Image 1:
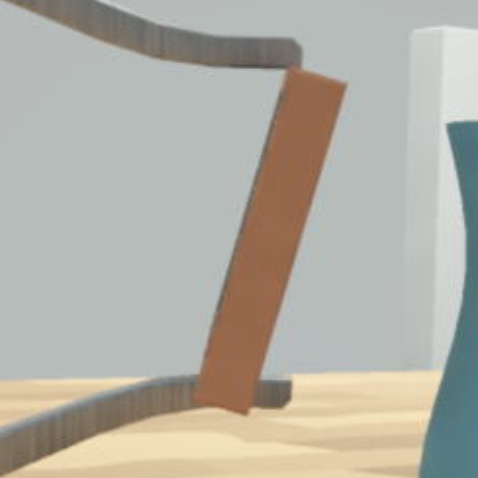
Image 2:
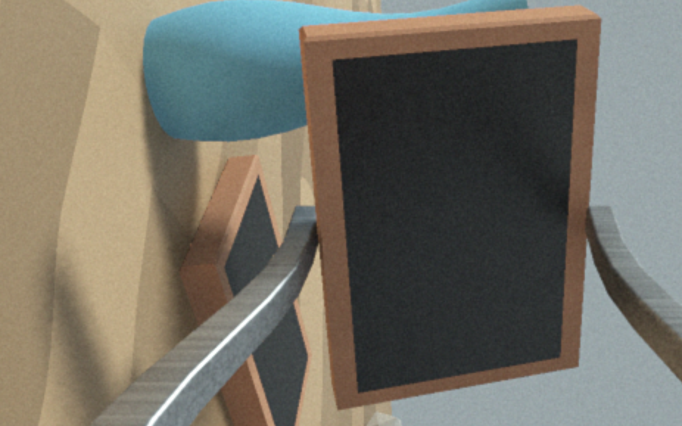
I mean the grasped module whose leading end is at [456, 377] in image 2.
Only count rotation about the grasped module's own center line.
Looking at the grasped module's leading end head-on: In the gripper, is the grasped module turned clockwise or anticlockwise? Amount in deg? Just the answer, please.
clockwise, 15.0 degrees
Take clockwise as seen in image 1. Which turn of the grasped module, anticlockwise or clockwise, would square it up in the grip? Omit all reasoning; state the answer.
anticlockwise
